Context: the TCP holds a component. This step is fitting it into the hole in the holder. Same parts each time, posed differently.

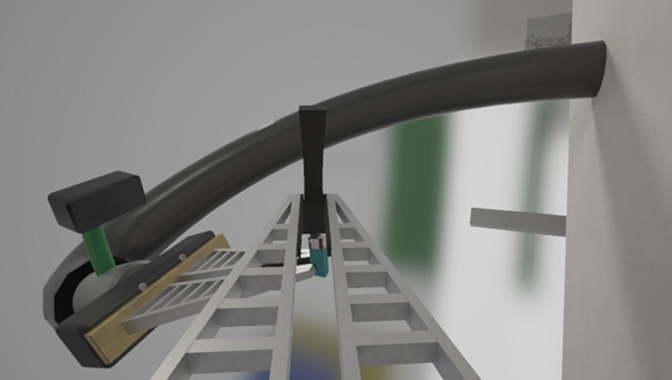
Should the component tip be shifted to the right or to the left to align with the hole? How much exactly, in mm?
Right, 1.7 mm
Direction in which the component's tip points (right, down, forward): [-0.02, 0.90, 0.43]
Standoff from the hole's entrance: 0.3 mm

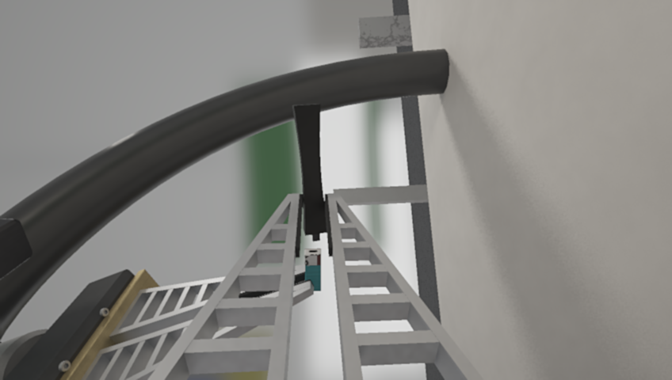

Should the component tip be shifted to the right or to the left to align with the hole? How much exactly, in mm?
Left, 1.7 mm
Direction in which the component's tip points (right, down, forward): [0.05, 0.96, 0.29]
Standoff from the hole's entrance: 7.6 mm

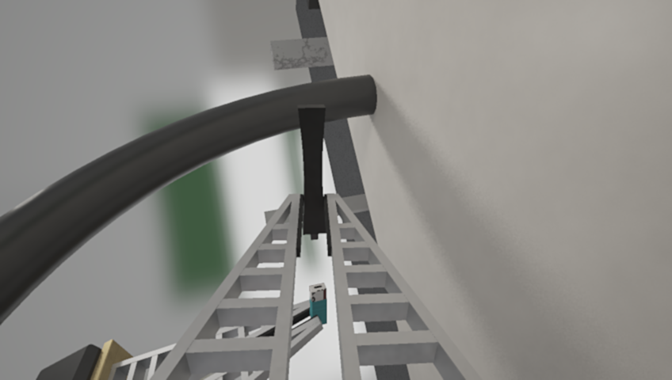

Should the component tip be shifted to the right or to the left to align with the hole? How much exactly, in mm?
Right, 1.2 mm
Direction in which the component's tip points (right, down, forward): [0.00, 0.92, 0.38]
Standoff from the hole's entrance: 27.2 mm

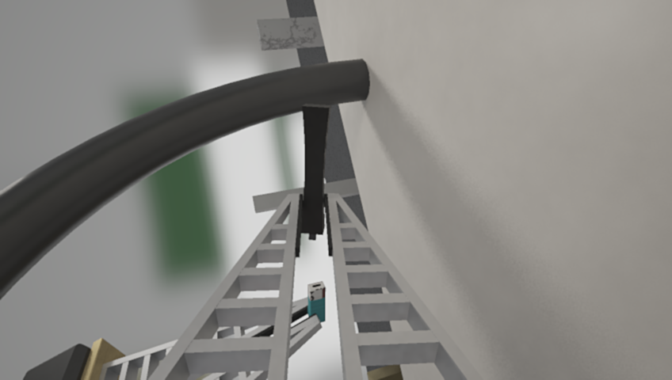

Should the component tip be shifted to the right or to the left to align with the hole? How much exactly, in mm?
Right, 1.9 mm
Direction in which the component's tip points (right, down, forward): [-0.06, 0.93, 0.35]
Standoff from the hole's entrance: 23.8 mm

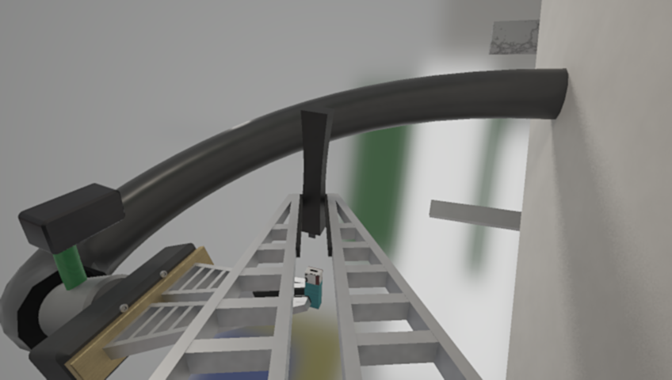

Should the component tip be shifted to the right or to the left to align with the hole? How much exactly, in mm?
Right, 1.2 mm
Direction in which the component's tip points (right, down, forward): [-0.07, 0.88, 0.47]
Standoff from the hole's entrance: 20.8 mm

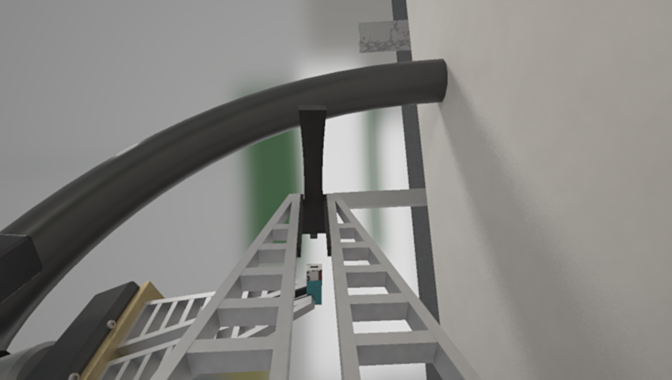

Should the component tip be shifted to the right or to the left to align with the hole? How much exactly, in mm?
0.0 mm
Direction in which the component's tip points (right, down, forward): [-0.02, 0.90, 0.43]
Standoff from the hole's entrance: 17.6 mm
